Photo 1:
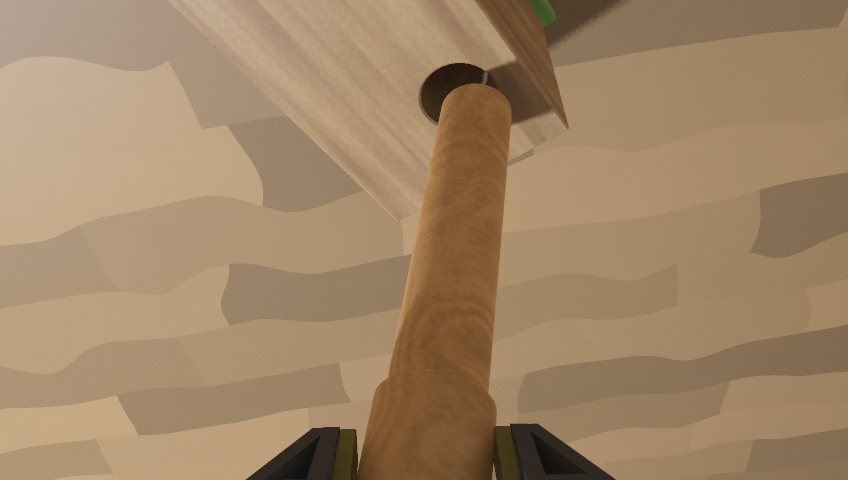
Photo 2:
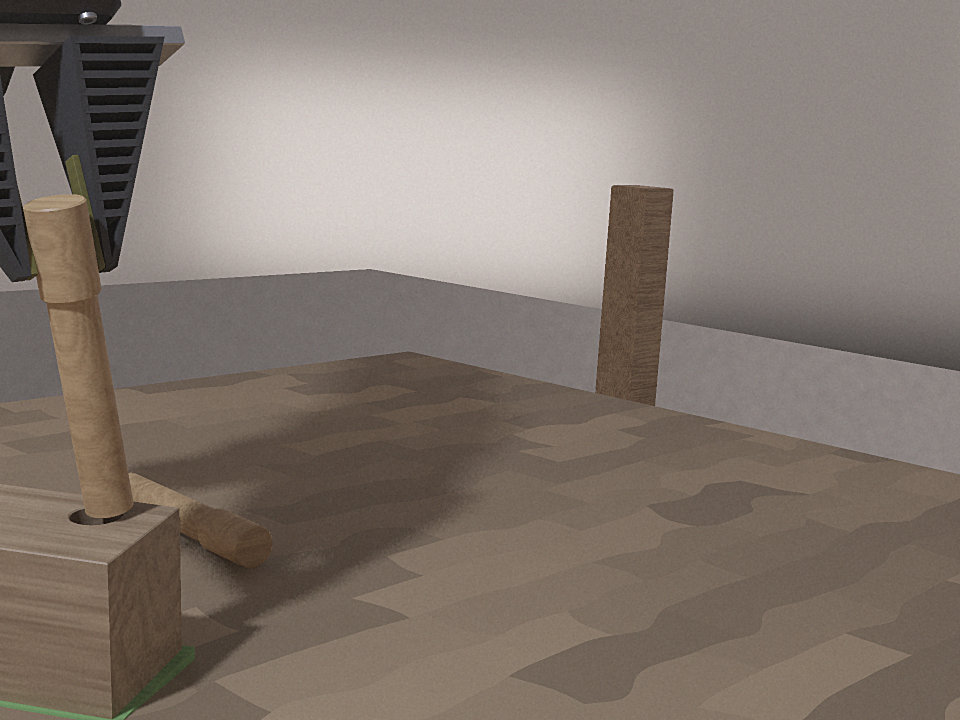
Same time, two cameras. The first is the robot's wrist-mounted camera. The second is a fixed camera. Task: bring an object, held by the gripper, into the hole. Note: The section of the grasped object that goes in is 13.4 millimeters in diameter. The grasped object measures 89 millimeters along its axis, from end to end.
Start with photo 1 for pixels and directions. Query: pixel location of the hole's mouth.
(458, 97)

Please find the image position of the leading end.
(476, 113)

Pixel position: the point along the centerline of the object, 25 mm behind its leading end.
(463, 202)

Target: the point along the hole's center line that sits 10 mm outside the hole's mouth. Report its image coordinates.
(461, 128)

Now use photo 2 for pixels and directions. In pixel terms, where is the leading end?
(109, 507)

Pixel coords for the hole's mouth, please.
(95, 515)

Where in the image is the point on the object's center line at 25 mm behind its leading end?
(95, 426)

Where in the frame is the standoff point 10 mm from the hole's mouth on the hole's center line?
(94, 481)

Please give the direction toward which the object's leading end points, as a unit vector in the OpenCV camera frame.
[0.06, 0.93, 0.36]

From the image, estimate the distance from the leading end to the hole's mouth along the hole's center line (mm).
2

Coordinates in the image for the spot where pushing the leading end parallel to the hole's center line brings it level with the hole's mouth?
(109, 514)

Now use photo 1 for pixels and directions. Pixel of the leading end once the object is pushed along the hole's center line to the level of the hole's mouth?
(475, 106)

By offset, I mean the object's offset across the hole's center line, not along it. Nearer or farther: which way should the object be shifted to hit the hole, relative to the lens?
Nearer

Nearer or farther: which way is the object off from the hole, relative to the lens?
Farther

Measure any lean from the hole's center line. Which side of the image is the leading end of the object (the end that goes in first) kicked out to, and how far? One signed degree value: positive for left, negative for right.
-9°

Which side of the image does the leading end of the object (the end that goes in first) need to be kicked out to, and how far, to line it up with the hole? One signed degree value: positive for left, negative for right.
9°

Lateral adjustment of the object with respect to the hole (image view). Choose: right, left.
Left

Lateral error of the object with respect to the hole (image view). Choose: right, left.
Right

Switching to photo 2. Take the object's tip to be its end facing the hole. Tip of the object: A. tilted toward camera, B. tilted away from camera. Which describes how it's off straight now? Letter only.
B

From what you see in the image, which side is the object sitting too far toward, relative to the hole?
The right
